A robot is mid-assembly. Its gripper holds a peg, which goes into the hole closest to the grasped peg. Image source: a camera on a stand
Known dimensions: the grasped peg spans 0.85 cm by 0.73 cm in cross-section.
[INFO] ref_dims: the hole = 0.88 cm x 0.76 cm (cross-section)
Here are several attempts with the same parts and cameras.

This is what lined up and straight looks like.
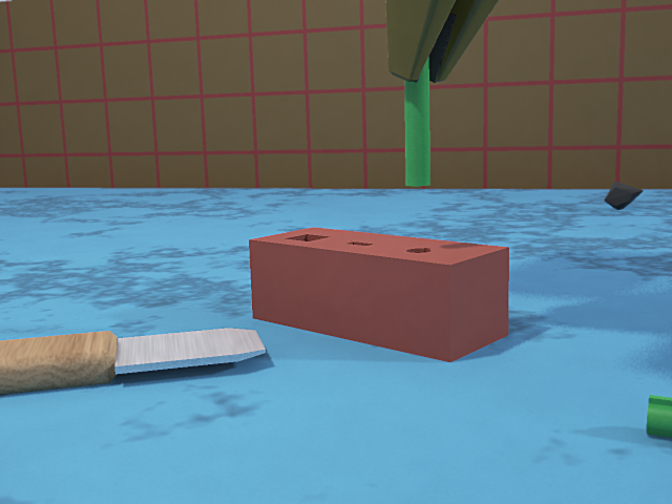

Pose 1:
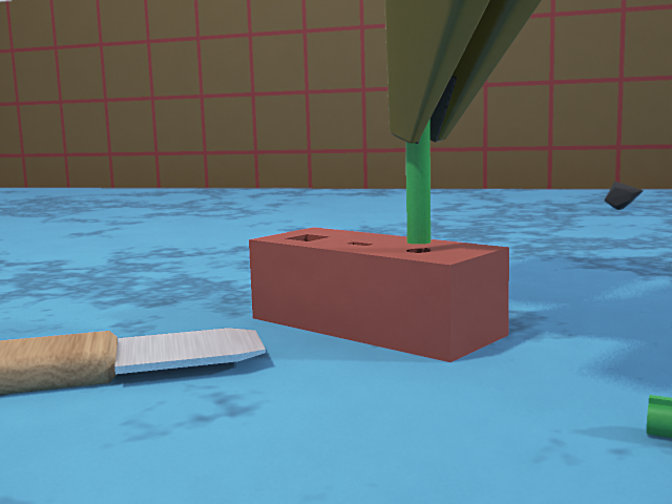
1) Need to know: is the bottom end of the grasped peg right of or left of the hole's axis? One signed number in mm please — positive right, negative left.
0.1
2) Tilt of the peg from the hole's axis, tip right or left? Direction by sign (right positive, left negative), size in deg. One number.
0
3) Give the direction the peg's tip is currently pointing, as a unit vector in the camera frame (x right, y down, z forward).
[0.03, 0.98, 0.18]
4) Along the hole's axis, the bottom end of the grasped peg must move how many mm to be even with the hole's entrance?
2.6 mm

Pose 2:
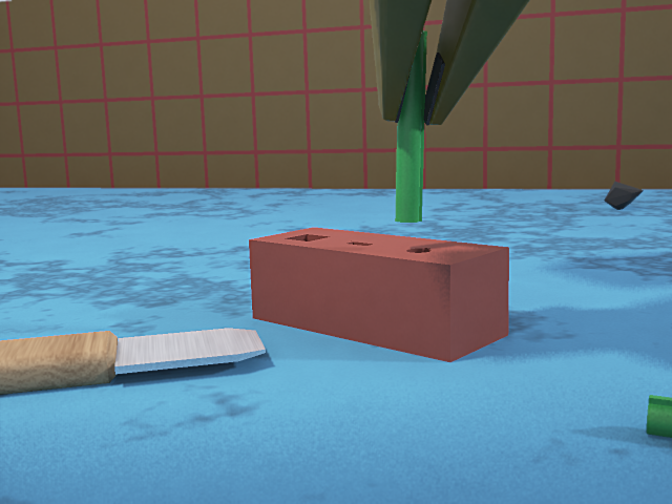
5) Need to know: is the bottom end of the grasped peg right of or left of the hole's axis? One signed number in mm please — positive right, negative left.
-3.5
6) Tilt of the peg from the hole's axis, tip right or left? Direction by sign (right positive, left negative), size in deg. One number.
-2
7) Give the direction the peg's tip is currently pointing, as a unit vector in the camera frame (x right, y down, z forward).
[-0.01, 0.99, 0.14]
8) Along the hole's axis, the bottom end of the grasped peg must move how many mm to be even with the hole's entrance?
8.8 mm

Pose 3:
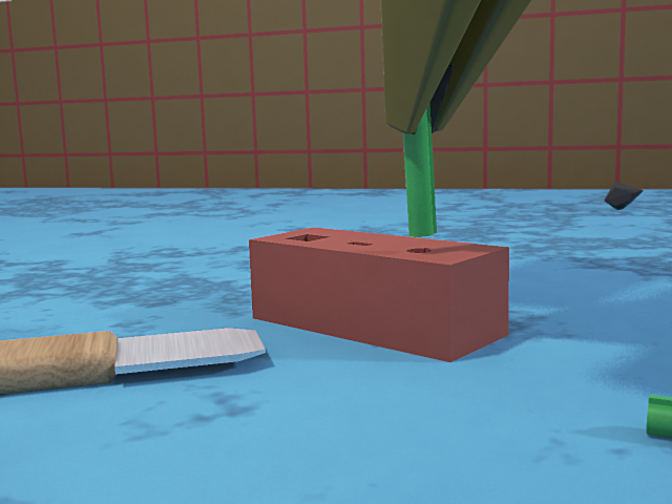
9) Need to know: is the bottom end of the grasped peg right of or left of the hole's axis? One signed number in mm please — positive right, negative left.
0.8
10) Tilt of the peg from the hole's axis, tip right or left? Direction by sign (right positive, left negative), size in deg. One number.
3
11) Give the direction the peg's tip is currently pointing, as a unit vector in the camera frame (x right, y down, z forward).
[0.08, 0.98, 0.20]
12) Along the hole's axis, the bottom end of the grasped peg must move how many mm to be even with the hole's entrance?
5.5 mm

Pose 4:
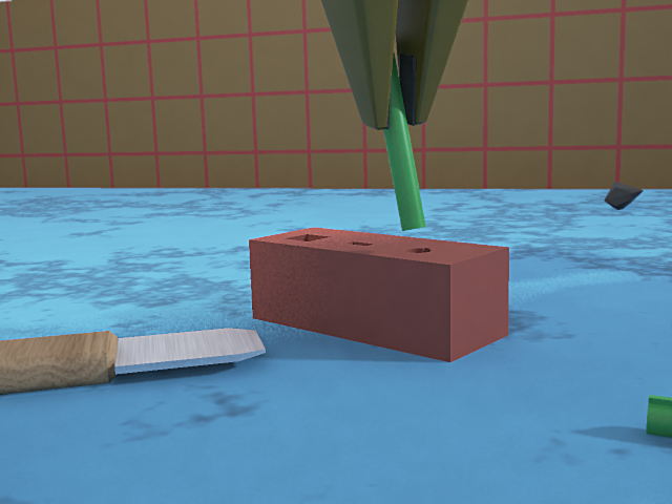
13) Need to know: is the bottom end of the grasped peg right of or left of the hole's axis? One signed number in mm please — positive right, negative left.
-1.4
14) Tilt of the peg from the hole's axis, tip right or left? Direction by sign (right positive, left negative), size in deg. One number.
10
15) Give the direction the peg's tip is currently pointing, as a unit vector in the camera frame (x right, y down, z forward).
[0.18, 0.98, 0.04]
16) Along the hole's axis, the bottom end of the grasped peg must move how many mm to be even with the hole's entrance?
7.5 mm
